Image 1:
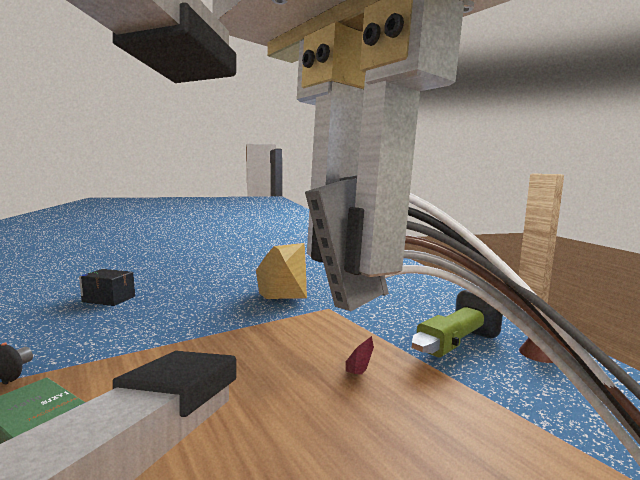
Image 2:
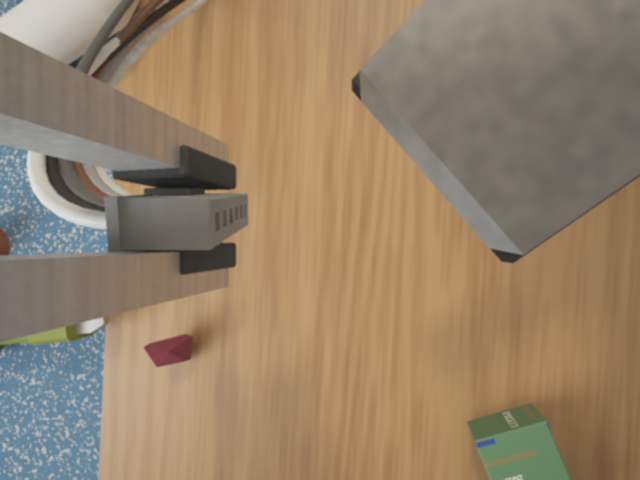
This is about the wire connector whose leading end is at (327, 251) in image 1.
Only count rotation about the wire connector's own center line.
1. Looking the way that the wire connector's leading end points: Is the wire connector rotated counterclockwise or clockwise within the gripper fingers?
Clockwise

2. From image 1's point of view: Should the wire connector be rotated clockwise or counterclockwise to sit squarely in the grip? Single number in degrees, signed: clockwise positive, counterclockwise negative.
8.2
